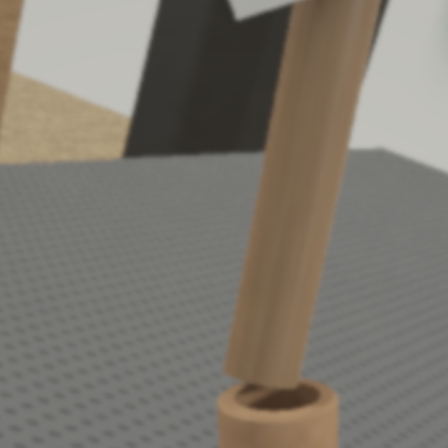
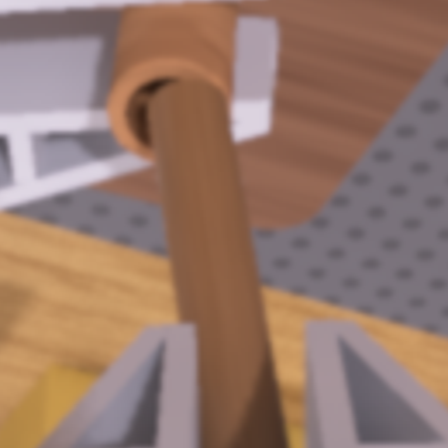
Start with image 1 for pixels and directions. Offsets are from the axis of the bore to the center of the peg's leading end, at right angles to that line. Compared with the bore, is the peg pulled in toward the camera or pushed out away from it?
Pushed out

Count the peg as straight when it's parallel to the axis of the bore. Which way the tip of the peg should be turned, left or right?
It should be turned to the right.

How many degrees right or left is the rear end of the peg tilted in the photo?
13° right.

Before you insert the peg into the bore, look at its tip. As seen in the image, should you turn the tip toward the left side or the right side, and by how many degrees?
The right side, 13 degrees

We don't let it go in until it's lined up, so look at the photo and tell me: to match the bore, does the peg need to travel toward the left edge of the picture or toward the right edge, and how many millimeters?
Toward the right edge, 1.5 mm

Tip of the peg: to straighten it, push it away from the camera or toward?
Away

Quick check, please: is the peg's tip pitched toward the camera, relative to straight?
Yes

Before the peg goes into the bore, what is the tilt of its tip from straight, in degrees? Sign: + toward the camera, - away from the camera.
+9°
